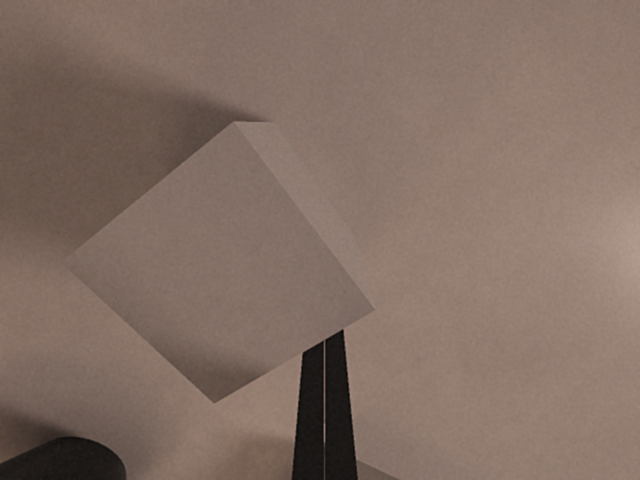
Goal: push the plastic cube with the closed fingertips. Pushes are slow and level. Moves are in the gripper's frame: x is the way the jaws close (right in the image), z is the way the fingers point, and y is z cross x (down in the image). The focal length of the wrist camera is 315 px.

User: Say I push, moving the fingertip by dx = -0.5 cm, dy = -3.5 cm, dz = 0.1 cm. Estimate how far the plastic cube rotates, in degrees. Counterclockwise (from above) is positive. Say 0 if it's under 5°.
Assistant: 19
